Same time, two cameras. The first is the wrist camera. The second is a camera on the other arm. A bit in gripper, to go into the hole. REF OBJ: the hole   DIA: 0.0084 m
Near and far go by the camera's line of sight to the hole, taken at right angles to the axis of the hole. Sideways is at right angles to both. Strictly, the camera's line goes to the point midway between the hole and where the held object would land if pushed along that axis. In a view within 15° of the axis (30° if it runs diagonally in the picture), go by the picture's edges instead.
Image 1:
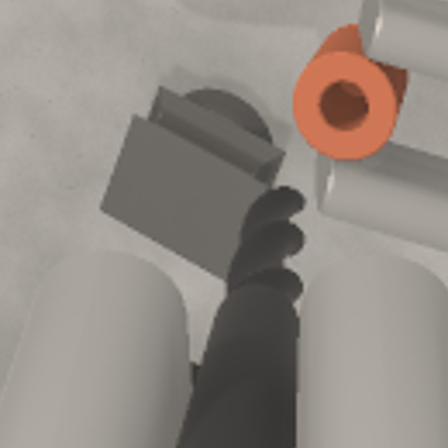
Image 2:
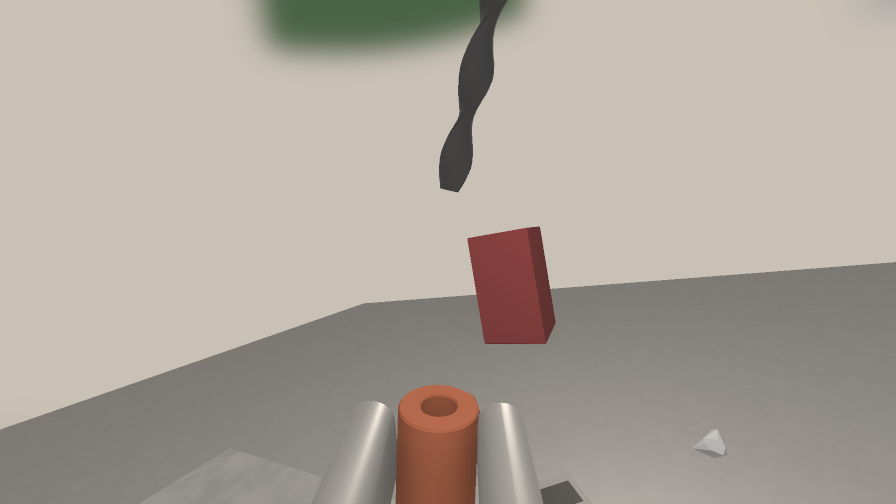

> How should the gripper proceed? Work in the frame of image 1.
Tilt the bit's tail end 4° left and 13° farther from the camera, pivoting on its leading end. Shift the bit 1.9 mm right. Then push it straight in.
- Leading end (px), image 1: [277, 205]
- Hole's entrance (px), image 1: [344, 106]
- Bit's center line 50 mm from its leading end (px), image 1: [256, 337]
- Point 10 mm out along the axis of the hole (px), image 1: [335, 124]
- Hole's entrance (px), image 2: [438, 404]
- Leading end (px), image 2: [449, 190]
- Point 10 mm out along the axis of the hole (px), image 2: [440, 361]
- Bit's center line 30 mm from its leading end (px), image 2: [482, 47]
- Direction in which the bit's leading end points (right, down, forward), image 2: [-0.23, 0.96, 0.17]
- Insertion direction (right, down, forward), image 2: [-0.04, 1.00, 0.06]
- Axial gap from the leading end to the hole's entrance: 48.9 mm
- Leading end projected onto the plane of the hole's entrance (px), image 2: [441, 400]
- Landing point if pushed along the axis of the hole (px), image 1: [334, 100]
